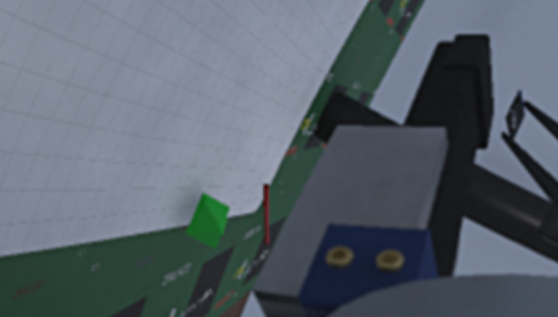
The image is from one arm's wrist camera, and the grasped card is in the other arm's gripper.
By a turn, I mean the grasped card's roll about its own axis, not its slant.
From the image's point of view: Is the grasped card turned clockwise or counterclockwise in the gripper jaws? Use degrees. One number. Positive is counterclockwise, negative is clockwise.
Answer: 11
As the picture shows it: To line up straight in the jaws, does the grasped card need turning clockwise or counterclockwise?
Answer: Clockwise
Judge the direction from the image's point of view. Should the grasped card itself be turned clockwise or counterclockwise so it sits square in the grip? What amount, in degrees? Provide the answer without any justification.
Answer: Clockwise, 11°
